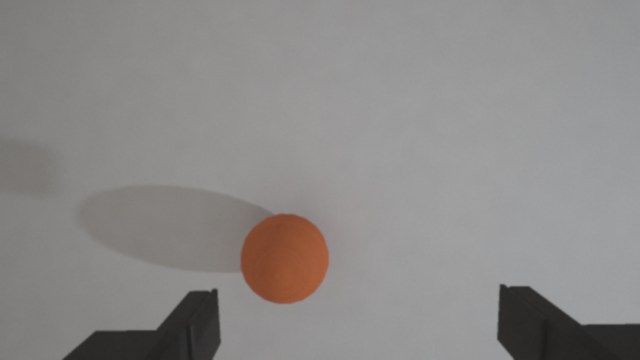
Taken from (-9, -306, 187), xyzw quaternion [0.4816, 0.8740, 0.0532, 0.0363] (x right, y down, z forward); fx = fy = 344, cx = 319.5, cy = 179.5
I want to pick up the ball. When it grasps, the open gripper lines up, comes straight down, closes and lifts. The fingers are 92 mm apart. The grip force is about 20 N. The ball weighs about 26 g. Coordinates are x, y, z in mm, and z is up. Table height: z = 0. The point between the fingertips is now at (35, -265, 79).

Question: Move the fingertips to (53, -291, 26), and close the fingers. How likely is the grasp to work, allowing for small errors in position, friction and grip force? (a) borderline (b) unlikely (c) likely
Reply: c

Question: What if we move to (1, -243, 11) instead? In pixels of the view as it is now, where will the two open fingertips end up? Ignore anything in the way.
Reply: (327, 217) and (505, 214)

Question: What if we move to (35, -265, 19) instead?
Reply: (255, 253) and (437, 250)

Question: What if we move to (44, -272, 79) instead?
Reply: (190, 326) and (466, 323)

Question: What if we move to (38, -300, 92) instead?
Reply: (99, 286) and (414, 281)
